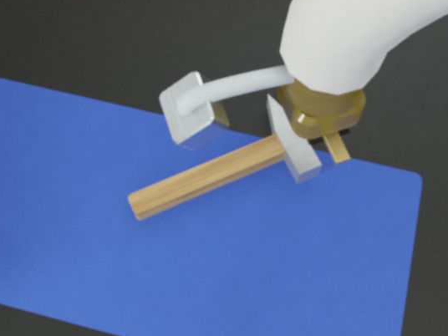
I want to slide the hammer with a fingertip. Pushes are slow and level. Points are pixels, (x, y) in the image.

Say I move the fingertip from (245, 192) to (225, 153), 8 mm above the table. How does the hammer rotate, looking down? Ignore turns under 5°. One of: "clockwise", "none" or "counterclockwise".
clockwise

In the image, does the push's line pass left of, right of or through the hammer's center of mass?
Left of it

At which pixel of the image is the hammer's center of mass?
(283, 146)

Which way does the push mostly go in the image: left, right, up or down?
up
